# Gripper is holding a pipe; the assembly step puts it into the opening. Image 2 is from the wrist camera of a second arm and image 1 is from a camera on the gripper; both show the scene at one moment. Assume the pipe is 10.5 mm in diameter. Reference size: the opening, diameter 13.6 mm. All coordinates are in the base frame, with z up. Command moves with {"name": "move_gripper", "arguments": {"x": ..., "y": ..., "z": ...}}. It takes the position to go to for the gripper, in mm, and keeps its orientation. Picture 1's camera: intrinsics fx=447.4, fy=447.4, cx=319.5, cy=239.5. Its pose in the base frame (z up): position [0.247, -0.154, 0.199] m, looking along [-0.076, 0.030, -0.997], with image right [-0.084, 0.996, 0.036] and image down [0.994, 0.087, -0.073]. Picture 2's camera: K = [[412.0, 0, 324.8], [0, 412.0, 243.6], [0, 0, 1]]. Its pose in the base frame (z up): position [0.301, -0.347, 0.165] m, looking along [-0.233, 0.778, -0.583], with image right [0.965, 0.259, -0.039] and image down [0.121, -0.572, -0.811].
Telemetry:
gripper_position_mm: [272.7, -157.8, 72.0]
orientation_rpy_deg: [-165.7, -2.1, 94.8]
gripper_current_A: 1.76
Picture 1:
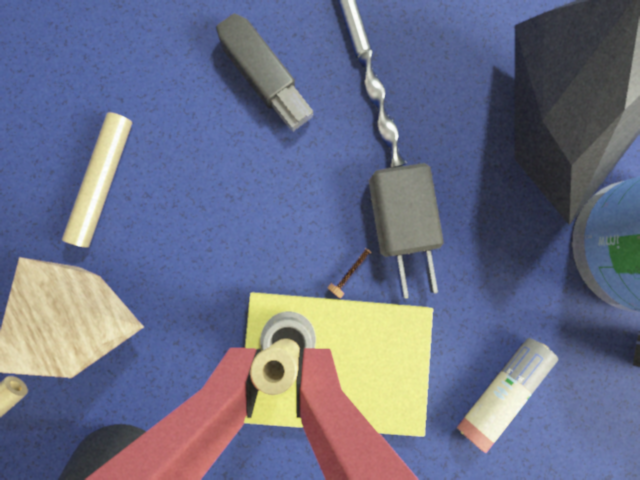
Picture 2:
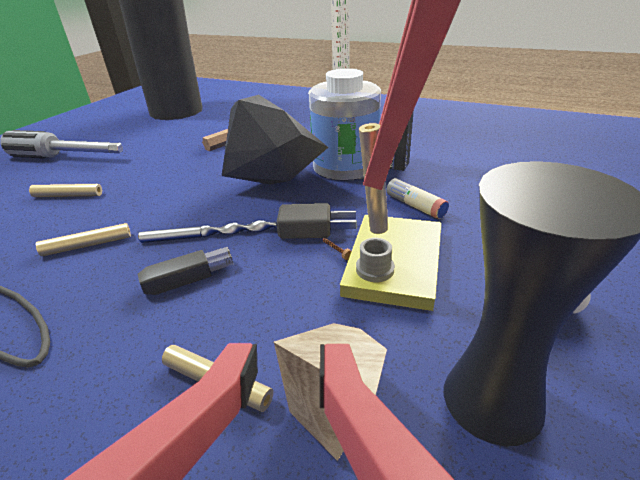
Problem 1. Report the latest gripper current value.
1.76 A
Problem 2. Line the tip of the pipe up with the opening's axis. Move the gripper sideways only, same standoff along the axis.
{"name": "move_gripper", "arguments": {"x": 271.4, "y": -157.8, "z": 72.0}}
